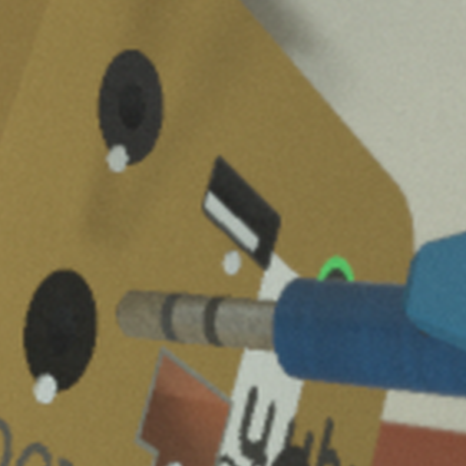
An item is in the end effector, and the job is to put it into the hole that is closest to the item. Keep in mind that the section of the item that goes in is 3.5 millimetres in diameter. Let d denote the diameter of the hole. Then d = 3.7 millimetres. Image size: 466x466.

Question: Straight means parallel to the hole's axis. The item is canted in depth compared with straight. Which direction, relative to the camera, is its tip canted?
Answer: Away from the camera
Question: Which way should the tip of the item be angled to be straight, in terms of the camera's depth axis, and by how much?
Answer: Toward the camera, 2°
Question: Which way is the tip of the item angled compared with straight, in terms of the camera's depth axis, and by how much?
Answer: Away from the camera, 2°
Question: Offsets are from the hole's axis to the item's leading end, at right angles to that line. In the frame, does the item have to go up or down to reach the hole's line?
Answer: It has to go down in the frame.
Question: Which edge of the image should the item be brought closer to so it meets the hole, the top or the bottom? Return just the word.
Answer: bottom
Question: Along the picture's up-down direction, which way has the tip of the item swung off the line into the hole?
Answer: Downward
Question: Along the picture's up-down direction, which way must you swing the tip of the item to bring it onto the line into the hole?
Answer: Upward
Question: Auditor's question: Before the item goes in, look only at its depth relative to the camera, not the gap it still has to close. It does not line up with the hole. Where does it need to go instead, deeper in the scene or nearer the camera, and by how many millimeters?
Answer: Nearer the camera, 1.0 mm
